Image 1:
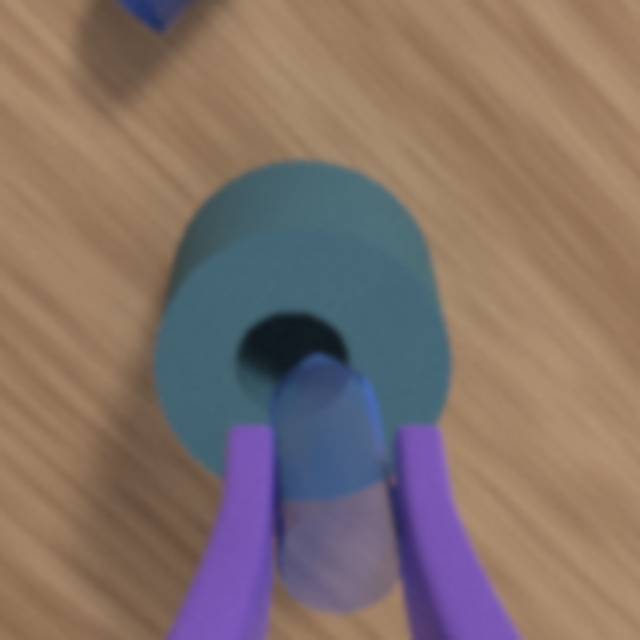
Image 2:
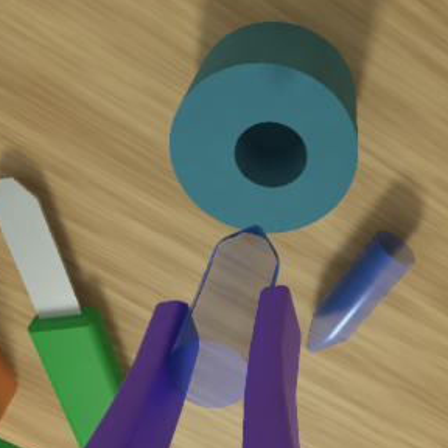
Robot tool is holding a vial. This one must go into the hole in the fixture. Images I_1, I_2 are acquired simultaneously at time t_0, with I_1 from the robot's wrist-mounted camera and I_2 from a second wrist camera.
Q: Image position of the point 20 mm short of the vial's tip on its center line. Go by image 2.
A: (239, 281)

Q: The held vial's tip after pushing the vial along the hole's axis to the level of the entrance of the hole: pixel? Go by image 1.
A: (316, 311)

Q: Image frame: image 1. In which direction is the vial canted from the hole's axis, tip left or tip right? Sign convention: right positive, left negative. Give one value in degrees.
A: -2.5

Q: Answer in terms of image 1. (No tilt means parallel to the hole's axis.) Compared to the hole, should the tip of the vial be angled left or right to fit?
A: Right.

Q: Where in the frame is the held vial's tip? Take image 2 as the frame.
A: (255, 231)

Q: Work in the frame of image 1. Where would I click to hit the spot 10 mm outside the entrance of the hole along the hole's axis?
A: (292, 392)

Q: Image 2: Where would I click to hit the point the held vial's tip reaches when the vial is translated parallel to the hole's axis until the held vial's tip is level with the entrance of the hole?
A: (264, 189)

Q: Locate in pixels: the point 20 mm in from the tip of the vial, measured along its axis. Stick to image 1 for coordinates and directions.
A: (326, 436)

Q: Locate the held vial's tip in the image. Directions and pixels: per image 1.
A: (317, 366)

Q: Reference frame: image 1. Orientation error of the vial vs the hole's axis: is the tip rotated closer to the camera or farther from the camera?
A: Closer

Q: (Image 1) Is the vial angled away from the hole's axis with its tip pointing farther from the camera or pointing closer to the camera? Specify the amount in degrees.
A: 2.7° closer

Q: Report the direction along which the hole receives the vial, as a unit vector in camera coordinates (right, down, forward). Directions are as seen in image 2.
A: [0.03, -0.46, 0.89]

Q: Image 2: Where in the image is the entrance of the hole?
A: (270, 155)

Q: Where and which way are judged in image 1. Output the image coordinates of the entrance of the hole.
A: (292, 365)

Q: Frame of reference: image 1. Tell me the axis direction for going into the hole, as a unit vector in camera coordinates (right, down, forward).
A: [0.00, -0.43, 0.90]

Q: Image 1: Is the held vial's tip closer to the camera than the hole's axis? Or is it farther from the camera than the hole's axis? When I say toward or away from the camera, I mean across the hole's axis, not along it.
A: Closer

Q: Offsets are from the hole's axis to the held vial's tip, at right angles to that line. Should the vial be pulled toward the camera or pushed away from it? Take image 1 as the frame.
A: pushed

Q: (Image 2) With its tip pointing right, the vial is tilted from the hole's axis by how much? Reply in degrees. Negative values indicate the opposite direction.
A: +3.4

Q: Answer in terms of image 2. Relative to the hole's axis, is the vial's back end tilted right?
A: No
